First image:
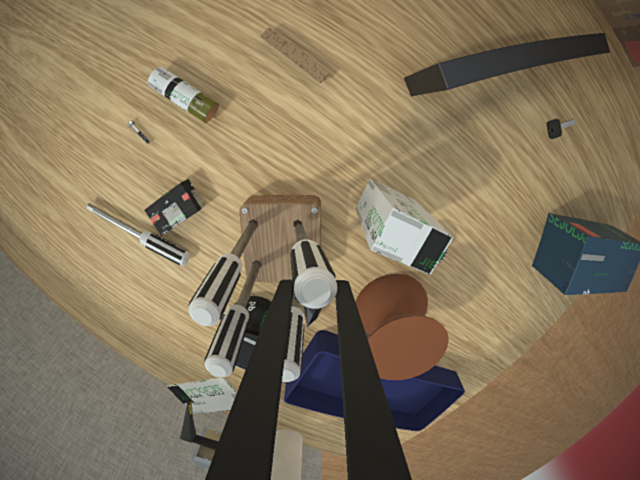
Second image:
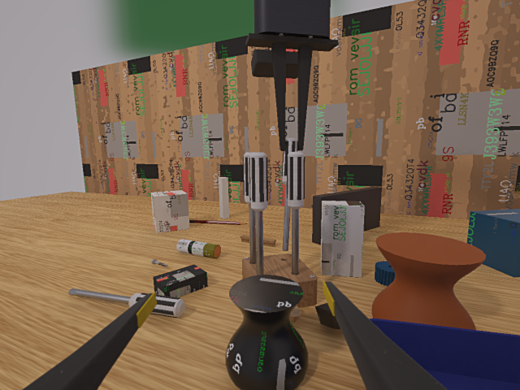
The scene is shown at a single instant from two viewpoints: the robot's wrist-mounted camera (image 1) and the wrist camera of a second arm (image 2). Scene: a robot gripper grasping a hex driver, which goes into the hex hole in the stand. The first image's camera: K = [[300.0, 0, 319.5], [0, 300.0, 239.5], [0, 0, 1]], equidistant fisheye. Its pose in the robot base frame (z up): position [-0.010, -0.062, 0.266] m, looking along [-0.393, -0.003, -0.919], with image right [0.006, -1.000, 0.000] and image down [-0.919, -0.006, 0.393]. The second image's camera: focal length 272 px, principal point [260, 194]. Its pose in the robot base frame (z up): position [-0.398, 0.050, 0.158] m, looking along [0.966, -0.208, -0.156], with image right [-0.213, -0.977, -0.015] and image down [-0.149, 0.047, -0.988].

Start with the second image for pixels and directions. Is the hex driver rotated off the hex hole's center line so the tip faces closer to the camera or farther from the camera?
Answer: Closer
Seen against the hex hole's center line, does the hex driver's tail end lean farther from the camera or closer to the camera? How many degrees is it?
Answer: Farther, 13 degrees
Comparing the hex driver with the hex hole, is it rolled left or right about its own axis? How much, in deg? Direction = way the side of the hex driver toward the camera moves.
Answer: Hard to tell from this view: somewhere between 25 degrees left and 4 degrees right. I'd look again from closer, or from another side.
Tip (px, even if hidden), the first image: [298, 228]
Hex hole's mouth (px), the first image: [297, 224]
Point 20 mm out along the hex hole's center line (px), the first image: [296, 233]
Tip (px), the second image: [285, 250]
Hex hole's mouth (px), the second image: [284, 259]
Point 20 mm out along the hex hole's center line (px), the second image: [284, 243]
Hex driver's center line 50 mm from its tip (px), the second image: [287, 209]
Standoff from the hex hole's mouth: 10.6 mm
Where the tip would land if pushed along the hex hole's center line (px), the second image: [285, 259]
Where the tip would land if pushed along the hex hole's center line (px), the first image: [299, 223]
